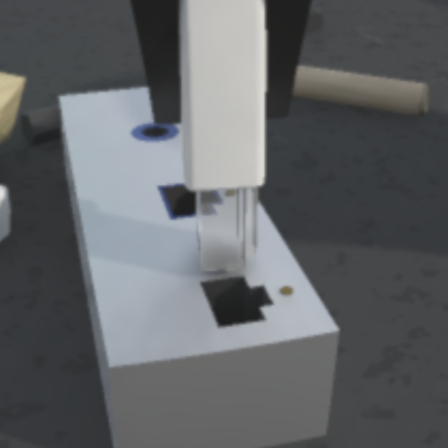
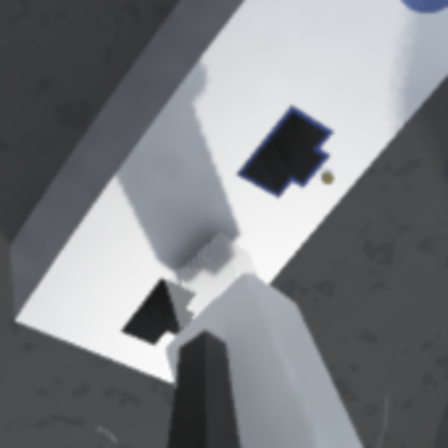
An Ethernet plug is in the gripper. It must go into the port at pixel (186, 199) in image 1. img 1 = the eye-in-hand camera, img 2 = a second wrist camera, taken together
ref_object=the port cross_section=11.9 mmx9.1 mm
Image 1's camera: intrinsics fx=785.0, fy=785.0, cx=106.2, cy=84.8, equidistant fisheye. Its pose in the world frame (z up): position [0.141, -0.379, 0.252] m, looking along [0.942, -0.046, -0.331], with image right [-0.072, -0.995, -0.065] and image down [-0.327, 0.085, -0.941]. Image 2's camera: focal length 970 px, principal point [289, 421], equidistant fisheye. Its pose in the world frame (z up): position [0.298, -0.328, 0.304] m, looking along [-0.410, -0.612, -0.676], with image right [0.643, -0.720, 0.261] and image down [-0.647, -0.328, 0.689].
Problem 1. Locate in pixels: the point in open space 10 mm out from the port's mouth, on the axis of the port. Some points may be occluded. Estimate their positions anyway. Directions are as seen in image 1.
[184, 150]

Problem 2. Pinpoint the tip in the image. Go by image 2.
[207, 266]

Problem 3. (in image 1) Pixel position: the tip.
[219, 251]

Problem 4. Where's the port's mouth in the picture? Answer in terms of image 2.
[285, 152]

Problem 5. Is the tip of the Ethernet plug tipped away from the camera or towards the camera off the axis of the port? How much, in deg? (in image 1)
Towards, 1°

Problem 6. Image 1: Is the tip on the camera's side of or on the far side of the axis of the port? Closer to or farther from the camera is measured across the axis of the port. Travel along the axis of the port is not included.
Camera's side

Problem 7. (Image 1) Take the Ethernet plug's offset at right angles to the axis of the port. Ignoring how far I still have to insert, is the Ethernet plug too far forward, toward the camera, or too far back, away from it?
It's too far forward.

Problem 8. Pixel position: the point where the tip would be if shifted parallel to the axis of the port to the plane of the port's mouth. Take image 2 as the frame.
[205, 261]

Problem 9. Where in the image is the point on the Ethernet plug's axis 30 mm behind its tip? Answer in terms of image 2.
[256, 397]

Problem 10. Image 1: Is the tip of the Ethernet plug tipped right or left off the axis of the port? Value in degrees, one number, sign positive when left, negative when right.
0

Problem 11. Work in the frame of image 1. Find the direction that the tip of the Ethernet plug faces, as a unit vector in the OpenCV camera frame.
[0.06, 0.95, 0.32]

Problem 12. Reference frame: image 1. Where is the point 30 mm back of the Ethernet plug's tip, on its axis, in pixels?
[218, 71]

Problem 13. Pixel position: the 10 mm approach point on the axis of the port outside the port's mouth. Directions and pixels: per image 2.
[303, 187]

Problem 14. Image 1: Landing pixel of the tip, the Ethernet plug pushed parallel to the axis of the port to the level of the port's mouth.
[219, 259]

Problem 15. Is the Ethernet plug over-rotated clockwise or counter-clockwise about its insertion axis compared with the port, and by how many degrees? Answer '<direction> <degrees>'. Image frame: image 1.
clockwise 9

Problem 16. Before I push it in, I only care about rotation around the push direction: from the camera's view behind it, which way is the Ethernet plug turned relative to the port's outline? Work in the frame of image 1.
Clockwise

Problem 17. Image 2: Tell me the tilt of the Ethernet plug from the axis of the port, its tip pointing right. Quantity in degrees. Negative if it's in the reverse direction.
-1
